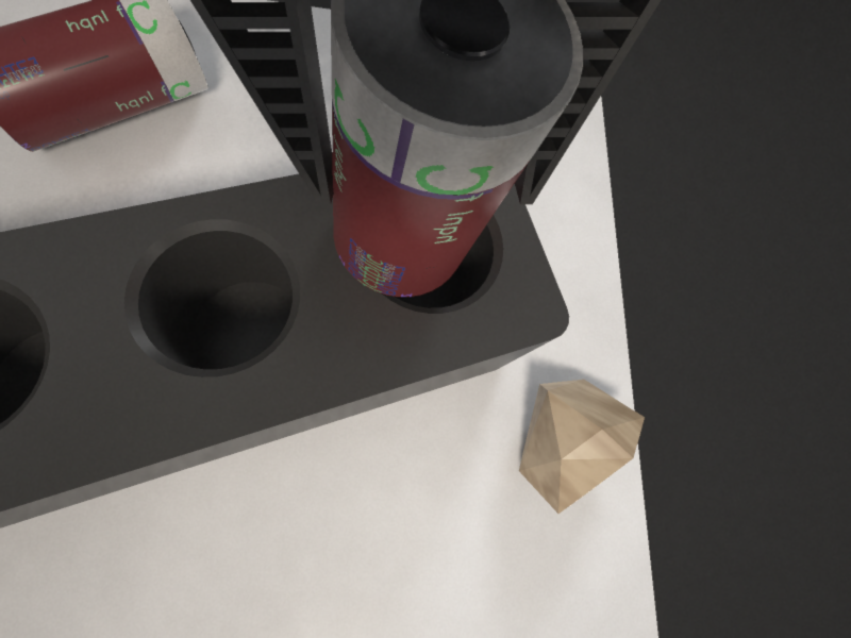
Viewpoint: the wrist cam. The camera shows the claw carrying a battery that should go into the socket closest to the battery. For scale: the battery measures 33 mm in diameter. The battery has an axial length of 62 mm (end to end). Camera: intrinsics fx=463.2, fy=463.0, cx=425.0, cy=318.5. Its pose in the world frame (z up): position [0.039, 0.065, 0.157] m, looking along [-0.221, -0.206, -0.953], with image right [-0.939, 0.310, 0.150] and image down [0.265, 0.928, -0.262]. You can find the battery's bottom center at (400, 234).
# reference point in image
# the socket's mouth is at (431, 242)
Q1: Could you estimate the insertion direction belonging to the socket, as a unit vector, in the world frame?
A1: [0.00, 0.00, -1.00]
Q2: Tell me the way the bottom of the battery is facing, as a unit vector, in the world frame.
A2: [0.03, -0.01, -1.00]
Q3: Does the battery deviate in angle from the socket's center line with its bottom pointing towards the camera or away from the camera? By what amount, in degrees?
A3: Towards, 0.6°
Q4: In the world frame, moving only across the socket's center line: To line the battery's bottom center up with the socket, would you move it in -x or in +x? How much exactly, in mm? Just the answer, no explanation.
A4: -x, 7 mm
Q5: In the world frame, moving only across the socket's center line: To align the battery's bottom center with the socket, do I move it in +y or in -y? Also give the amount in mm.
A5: +y, 4 mm
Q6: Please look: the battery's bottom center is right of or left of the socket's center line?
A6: Left
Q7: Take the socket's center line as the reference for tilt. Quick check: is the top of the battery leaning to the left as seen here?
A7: No.
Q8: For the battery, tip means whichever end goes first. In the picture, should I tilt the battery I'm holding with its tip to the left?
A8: No
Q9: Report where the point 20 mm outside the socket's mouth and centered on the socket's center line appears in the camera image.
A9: (446, 202)
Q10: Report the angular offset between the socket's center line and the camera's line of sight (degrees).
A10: 26.4°
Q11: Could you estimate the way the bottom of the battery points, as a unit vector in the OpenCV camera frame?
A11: [-0.18, 0.26, 0.95]
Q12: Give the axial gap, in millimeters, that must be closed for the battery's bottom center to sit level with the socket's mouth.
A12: 1 mm
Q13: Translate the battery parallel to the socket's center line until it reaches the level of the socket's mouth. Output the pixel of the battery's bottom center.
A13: (400, 235)
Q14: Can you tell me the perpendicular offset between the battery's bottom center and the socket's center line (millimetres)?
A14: 8 mm
